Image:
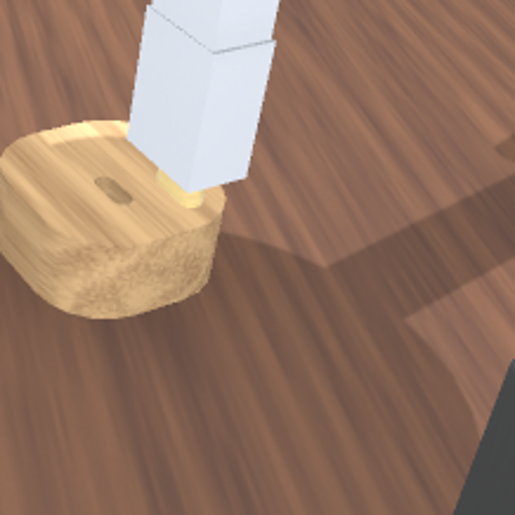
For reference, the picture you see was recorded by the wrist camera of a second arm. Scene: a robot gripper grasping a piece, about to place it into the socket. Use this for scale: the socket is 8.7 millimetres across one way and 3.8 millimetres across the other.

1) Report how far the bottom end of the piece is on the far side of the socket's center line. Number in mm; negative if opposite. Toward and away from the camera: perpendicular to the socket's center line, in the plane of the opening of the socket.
-28
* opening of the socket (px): [113, 190]
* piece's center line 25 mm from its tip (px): [209, 27]
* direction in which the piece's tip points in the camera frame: [-0.06, 0.83, 0.56]

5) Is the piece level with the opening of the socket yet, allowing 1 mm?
no
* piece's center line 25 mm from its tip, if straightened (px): [209, 27]
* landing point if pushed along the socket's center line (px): [157, 306]
